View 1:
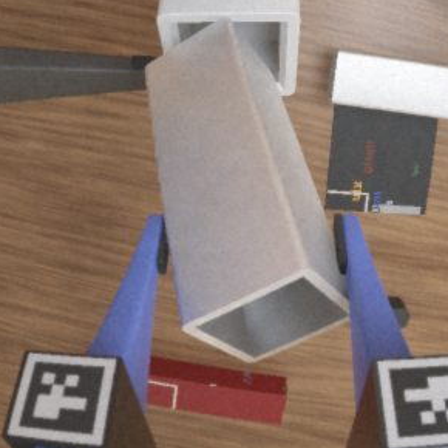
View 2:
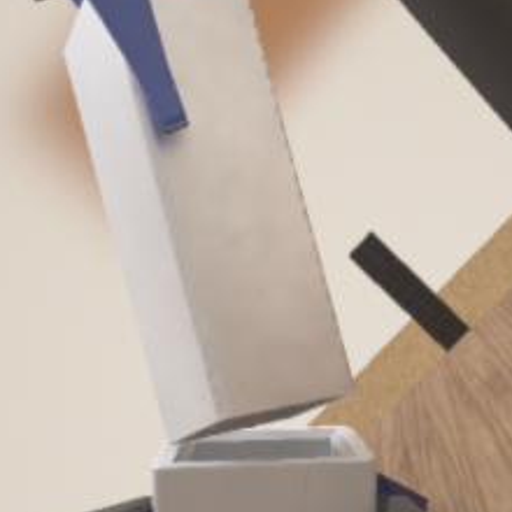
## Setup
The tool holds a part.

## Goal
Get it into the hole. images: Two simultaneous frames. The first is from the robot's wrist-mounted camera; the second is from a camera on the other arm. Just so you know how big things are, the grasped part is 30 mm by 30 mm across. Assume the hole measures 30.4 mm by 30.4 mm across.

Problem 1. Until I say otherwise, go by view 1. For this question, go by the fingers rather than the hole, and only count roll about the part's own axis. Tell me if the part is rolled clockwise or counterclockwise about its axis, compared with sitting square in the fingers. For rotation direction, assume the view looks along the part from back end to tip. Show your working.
Across its tip, its midline runs from (170,97) to (252,47)
Square in the fingers, that would run from (161,80) to (258,65)
So it's rolled about 29° counterclockwise
=> counterclockwise
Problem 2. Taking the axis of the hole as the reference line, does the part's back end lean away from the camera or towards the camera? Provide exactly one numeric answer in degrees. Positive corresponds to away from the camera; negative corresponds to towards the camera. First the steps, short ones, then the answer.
If it were straight, the part would be seen about 53° from end-on
It's seen about 39° from end-on
Its back end leans 53 - 39 = 14° towards the camera, so its tip points away from the camera
=> -14
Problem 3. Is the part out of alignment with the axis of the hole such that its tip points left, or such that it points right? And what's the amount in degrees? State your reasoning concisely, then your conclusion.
Tip at (210,73)
50 mm back along its center line: (243,199)
If it were straight, that would be at (201,226)
The difference has a component of 39.8 px right
At about 3.95 px/mm, that's 39.8 / 3.95 = 10.1 mm
Its back end leans asin(10.1 / 50) = 12° that way, so its tip points left
=> 12° left
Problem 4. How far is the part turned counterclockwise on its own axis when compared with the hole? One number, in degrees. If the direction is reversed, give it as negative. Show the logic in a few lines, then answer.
Across its tip, its midline runs from (170,97) to (252,47)
Matched to the hole, that would run from (161,81) to (258,64)
So it's rolled about 27° counterclockwise
=> 27
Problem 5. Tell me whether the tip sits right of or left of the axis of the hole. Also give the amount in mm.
5.9 mm left
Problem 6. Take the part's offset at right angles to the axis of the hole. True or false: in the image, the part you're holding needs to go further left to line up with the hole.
False
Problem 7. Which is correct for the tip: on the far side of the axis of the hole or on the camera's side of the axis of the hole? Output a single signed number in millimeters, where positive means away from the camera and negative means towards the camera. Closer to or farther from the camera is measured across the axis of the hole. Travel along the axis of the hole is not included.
-0.2
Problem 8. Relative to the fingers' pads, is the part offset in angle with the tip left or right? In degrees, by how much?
13° left
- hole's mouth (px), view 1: (230,58)
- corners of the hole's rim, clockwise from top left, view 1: (176,27), (280,26), (278,87), (187,87)
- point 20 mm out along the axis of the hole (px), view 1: (228,112)
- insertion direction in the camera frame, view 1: [0.00, -0.88, 0.47]
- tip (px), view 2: (261,418)
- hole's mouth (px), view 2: (265,443)
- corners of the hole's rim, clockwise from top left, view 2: (196,433), (330,429), (346,454), (183,460)
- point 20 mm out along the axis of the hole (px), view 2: (263,348)
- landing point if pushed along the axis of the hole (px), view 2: (262,448)
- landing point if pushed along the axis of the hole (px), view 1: (211,57)
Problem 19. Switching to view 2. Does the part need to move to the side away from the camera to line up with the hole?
Yes
